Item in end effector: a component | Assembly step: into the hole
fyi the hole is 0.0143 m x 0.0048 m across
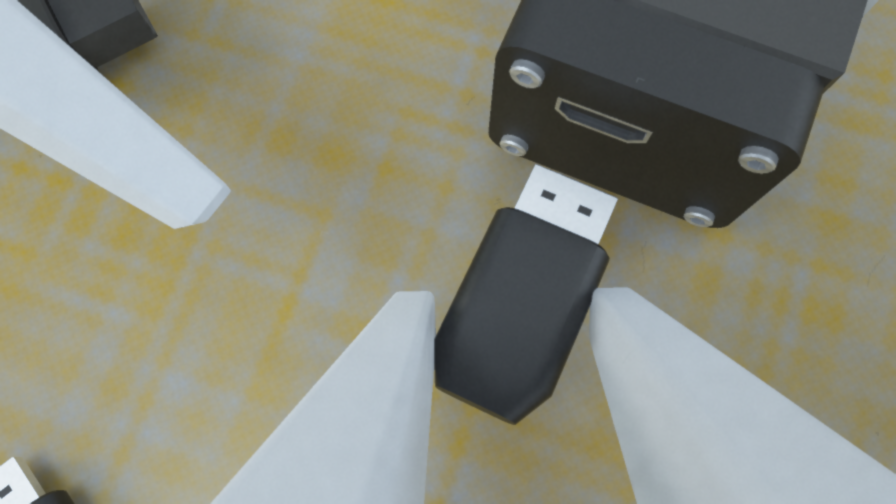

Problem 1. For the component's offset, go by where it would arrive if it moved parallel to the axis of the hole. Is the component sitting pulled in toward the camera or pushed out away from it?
Pushed out away from the camera, 3.3 mm.
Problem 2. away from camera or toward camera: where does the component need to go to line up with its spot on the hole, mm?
toward camera, 3.3 mm
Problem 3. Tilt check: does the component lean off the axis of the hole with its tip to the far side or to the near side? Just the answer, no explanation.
far side
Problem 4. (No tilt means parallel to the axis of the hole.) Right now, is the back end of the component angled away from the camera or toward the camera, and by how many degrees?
Toward the camera, 2 degrees
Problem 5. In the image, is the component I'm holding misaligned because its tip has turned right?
Yes
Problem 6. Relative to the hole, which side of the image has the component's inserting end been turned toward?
Right
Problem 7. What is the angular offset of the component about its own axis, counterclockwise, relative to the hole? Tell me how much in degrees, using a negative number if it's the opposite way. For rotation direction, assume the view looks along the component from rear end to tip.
+1
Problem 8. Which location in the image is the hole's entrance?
(601, 123)
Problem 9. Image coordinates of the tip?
(574, 185)
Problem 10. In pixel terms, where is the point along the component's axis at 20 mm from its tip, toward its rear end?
(525, 294)
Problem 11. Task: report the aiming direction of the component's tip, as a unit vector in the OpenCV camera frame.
[0.43, -0.86, 0.27]
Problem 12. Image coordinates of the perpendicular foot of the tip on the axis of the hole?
(578, 178)
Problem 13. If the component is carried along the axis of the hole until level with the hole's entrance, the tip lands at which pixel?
(596, 131)
